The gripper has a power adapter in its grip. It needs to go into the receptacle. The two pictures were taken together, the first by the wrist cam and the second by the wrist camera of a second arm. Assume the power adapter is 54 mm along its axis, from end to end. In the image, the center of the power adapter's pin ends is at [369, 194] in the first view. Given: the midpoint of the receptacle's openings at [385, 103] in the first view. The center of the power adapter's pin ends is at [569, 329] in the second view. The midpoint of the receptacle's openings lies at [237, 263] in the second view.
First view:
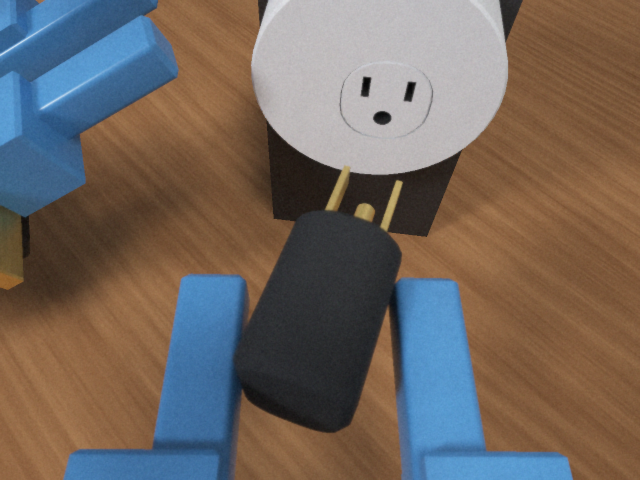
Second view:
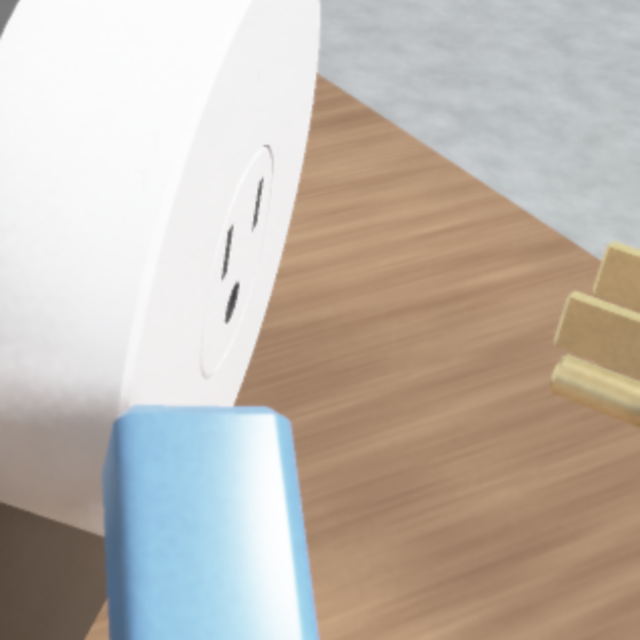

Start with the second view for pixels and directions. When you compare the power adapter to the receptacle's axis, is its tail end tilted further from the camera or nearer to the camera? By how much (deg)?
nearer, 11°
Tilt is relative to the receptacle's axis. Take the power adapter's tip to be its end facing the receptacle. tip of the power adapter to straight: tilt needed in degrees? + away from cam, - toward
-11°
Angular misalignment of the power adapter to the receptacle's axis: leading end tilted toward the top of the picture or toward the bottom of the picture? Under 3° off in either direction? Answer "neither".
up
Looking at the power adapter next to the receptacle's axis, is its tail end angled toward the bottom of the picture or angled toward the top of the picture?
down
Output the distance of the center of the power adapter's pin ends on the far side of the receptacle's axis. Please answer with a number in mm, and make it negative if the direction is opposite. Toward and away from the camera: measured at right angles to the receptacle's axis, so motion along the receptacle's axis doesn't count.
-4.6
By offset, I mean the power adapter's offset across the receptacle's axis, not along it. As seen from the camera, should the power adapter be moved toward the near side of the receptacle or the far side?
far
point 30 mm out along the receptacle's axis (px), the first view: [380, 180]
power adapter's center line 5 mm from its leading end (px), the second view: [615, 347]
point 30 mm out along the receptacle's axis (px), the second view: [488, 327]
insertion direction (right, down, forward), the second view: [-0.90, -0.26, 0.34]
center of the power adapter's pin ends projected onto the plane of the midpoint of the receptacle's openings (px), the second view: [235, 245]
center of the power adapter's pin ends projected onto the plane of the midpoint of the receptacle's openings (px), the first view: [377, 91]
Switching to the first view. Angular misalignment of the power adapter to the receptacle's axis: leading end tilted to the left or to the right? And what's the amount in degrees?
right, 13°
